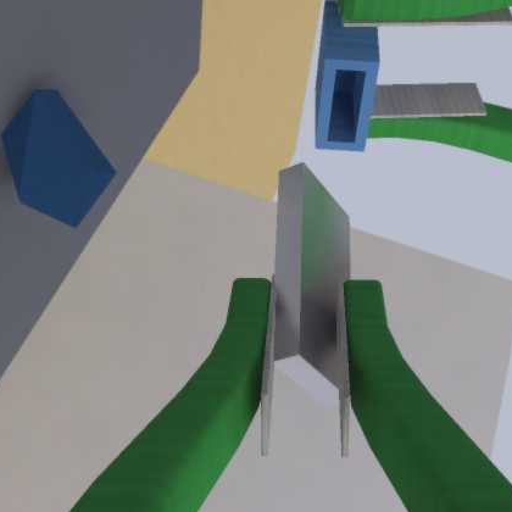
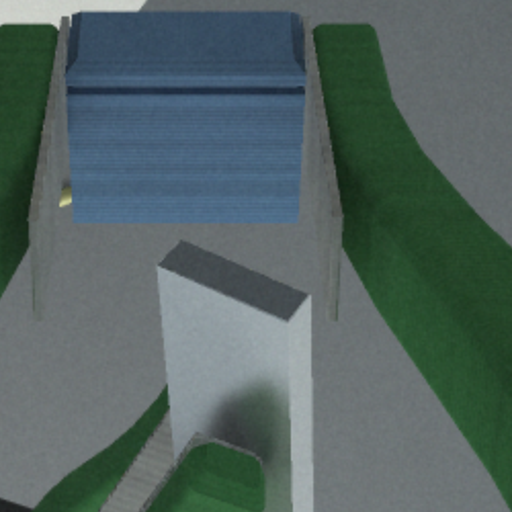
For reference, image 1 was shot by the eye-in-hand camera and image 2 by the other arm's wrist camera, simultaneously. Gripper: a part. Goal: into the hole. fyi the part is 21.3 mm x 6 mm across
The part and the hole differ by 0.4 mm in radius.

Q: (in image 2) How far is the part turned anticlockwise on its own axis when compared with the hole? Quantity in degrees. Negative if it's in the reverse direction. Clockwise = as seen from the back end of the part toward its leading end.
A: 34

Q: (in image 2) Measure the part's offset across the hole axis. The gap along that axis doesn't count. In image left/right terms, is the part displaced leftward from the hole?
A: No

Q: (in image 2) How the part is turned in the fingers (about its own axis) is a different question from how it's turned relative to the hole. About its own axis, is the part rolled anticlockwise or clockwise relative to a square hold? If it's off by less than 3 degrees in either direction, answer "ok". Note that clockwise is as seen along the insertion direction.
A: Anticlockwise

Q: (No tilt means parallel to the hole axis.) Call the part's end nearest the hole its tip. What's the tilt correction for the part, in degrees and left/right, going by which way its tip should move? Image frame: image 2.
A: 3° right

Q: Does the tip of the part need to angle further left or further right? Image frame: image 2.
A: Further right

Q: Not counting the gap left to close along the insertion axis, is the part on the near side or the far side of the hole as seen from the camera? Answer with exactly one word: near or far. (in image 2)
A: far

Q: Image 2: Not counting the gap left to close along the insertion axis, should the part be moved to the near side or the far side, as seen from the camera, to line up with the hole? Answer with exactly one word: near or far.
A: near
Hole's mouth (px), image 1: [345, 107]
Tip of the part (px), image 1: [315, 193]
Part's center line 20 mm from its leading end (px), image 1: [314, 267]
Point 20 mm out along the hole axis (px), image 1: [347, 168]
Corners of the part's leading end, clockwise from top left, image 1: [278, 170], [303, 161], [349, 216], [326, 224]
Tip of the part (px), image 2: [232, 279]
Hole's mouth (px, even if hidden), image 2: [185, 189]
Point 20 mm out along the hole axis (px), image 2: [185, 303]
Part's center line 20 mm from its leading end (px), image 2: [237, 378]
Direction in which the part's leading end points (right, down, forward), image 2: [-0.06, -0.83, -0.55]
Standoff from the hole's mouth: 22.1 mm
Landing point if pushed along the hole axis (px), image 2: [235, 155]
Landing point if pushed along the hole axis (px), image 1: [315, 126]
